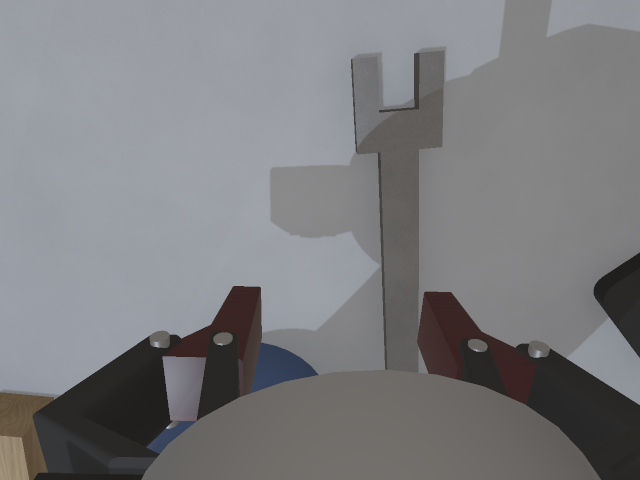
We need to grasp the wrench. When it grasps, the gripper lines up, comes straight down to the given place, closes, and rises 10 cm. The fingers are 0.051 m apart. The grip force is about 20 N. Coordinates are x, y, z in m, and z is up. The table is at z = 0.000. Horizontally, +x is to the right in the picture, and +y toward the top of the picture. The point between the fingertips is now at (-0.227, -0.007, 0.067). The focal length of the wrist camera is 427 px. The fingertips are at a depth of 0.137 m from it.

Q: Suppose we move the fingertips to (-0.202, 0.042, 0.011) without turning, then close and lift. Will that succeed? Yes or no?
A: No

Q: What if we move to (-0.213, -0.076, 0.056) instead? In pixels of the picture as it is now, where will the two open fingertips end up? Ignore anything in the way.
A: (308, 446) and (434, 448)

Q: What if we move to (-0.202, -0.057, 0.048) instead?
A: (336, 394) and (461, 397)

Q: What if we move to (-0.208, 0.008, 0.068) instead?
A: (322, 271) and (489, 276)

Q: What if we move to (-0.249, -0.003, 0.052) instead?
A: (204, 280) and (351, 284)
